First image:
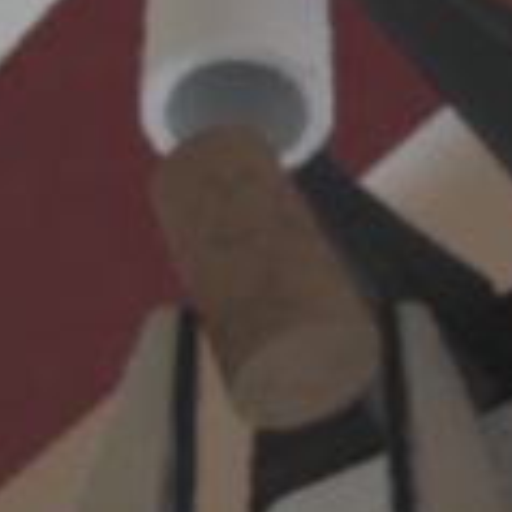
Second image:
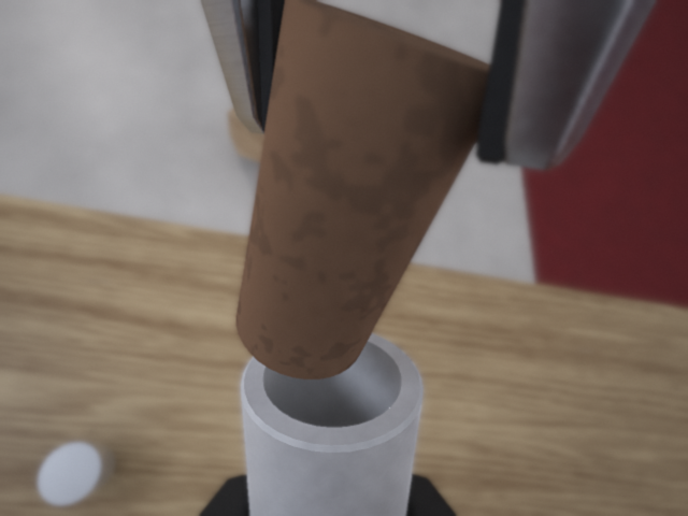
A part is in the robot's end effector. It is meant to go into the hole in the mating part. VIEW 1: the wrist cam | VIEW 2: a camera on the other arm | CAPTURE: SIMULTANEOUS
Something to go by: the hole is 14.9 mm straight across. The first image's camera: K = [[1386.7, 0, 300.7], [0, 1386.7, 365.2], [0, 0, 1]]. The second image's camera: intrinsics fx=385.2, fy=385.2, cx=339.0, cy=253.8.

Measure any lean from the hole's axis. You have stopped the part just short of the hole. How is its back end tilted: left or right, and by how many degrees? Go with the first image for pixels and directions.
Right, 19.3°
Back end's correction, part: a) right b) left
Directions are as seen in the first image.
b
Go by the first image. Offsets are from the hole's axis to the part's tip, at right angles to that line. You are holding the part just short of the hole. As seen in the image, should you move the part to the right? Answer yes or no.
Yes
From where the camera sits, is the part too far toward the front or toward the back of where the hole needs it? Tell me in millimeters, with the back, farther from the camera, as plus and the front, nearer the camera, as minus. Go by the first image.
+2 mm
